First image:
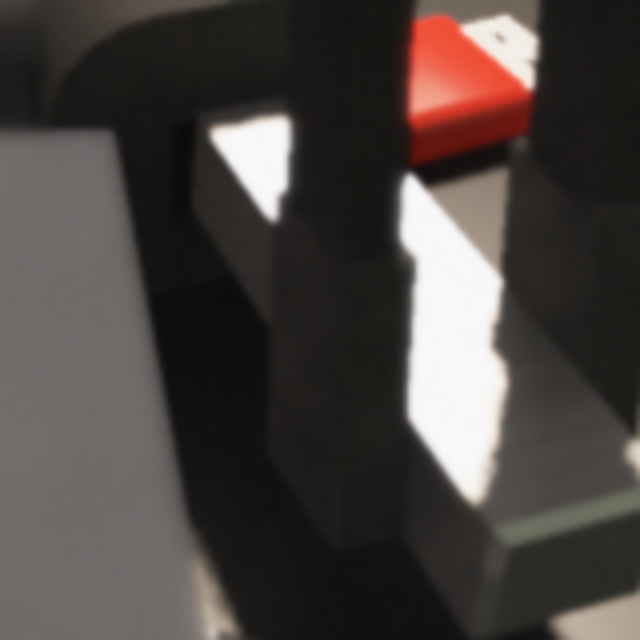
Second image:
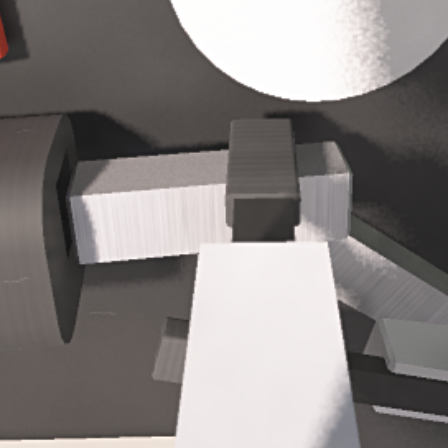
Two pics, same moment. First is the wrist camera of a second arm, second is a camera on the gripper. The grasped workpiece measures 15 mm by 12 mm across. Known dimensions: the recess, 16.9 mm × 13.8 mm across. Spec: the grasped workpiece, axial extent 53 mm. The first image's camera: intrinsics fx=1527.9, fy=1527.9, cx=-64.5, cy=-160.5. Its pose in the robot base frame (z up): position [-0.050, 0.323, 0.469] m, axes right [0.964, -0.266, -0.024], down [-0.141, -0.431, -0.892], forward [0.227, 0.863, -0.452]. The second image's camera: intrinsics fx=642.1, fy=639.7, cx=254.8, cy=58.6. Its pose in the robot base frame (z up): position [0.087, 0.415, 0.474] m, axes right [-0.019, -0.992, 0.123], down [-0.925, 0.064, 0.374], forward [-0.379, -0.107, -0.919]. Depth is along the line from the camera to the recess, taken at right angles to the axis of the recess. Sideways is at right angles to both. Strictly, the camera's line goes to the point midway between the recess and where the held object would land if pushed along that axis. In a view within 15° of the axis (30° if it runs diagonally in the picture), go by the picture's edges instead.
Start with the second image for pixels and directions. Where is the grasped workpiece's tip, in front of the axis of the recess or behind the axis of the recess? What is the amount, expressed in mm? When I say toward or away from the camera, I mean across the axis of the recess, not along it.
3 mm in front

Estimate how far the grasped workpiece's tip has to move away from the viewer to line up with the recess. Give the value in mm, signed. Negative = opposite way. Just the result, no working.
3
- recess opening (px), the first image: (245, 161)
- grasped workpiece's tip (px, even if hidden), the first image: (257, 141)
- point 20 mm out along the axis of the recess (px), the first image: (337, 290)
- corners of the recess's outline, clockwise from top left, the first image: (174, 123), (323, 94), (311, 197), (168, 228)
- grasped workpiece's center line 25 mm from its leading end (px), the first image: (382, 308)
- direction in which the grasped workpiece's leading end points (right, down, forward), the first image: [-0.27, -0.43, 0.86]
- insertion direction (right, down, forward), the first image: [-0.27, -0.43, 0.86]
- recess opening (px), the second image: (67, 202)
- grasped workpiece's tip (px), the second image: (74, 212)
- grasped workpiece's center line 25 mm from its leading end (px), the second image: (205, 200)
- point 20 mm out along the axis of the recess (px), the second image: (169, 193)
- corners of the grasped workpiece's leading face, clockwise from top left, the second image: (73, 168), (81, 224), (74, 257), (65, 198)
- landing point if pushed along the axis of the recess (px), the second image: (64, 213)
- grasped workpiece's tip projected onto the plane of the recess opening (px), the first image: (250, 131)

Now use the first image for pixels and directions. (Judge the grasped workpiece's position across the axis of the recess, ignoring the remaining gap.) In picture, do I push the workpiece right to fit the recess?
No

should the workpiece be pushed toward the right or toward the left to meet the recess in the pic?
toward the left
